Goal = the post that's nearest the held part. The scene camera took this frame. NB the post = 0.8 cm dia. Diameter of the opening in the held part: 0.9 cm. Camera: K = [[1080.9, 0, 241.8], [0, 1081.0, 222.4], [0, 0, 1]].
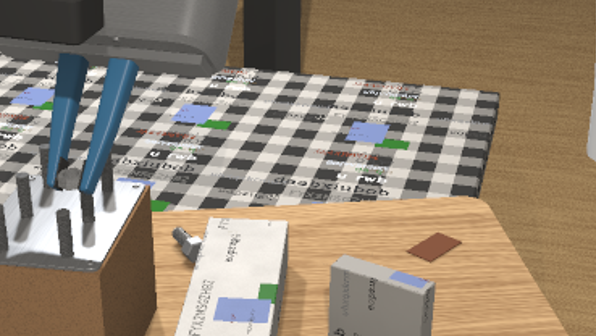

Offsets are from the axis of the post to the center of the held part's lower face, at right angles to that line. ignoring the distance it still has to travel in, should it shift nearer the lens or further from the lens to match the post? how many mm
nearer the lens, 6.4 mm
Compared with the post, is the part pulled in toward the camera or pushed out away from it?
Pushed out
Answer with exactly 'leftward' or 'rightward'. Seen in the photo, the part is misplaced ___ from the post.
rightward
